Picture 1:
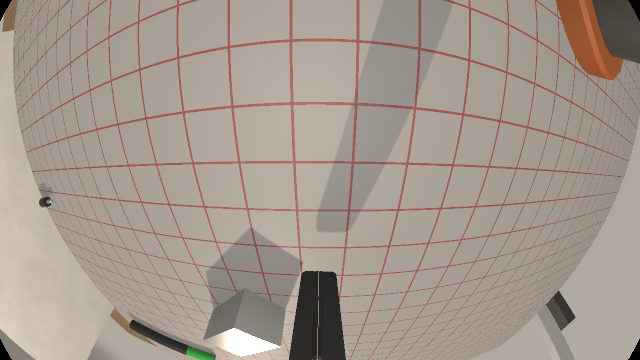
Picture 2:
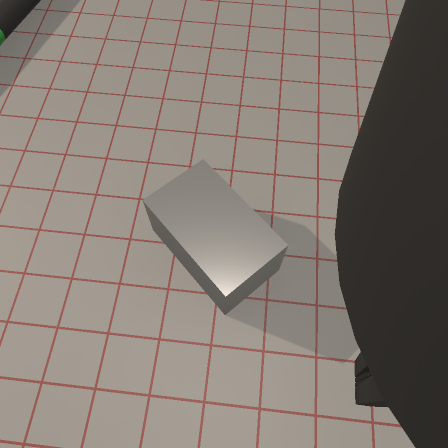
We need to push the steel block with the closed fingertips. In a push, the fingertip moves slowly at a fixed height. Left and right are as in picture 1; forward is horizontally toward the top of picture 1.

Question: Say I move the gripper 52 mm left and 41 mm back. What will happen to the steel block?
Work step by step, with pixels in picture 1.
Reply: The push goes from [318, 274] to [238, 307].
In picture 1, it goes mostly left.
The center of mass is at [242, 326]. Projected to the push's height, it's at [243, 322].
The push's line passes above the center of mass.
Pushing left, above the center of mass, turns it counterclockwise.
Answer: It slides, and turns counterclockwise by about 20° (seen from above).
